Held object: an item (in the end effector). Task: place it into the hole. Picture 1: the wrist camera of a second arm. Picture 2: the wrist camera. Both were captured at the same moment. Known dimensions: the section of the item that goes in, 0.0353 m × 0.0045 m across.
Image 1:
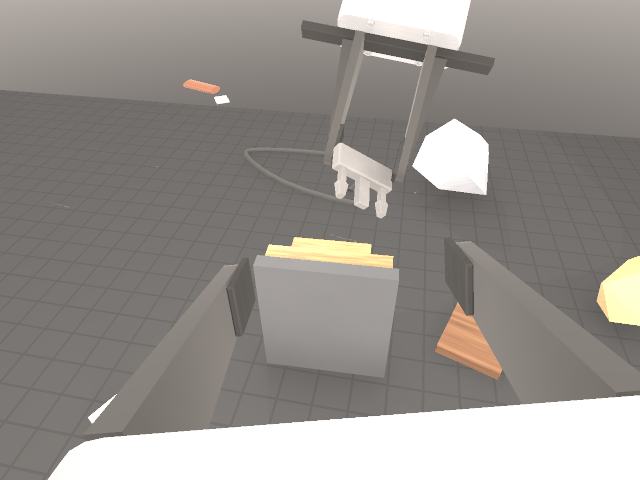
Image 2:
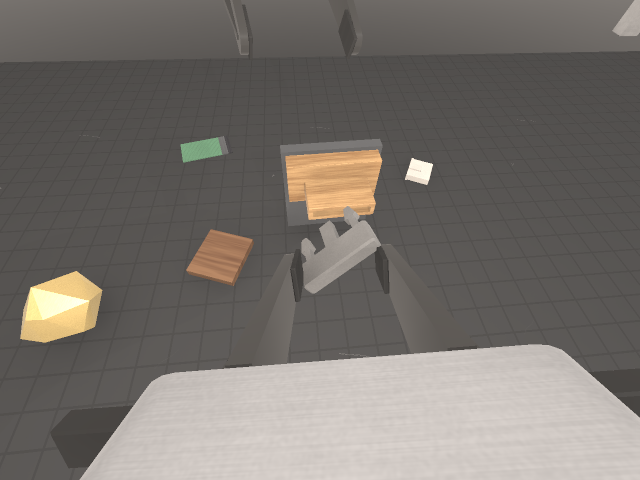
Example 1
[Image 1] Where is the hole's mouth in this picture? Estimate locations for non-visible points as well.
[332, 247]
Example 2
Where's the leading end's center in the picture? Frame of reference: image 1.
[361, 206]
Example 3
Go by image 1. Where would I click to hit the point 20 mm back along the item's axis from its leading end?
[362, 177]
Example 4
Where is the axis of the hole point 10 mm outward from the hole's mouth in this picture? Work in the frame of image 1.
[334, 235]
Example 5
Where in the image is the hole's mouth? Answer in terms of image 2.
[341, 211]
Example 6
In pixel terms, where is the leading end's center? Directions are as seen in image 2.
[326, 226]
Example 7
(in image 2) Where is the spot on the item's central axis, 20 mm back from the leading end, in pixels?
[335, 249]
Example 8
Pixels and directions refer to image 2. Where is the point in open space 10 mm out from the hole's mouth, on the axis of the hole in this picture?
[344, 224]
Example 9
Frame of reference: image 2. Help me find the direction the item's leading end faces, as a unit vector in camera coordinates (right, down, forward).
[-0.19, -0.58, 0.79]
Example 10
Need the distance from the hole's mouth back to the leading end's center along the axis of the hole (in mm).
20.5
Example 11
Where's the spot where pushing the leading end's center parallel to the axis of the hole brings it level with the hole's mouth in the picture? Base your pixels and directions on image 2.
[321, 198]
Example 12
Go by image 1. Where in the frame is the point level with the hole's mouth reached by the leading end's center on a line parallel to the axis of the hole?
[358, 229]
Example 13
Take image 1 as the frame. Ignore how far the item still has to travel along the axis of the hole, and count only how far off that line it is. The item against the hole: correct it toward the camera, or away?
away
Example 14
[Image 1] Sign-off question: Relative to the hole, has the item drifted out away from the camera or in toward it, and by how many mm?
In toward the camera, 15.2 mm
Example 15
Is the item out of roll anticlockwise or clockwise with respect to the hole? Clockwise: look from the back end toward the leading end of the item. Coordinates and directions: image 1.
anticlockwise
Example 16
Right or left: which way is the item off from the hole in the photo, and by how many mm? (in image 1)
Right, 11.8 mm
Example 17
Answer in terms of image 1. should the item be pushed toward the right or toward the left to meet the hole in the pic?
toward the left
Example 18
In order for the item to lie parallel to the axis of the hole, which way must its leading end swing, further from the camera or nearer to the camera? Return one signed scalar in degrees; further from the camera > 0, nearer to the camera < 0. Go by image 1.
-18.6
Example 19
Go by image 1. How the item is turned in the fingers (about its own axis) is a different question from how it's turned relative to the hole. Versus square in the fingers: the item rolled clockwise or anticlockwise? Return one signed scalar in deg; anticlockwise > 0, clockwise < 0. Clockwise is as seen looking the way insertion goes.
31.2
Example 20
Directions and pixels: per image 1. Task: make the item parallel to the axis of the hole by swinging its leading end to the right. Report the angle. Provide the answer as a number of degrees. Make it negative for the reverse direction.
-4.9
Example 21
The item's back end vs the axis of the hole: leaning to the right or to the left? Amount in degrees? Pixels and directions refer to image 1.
4.9 degrees left
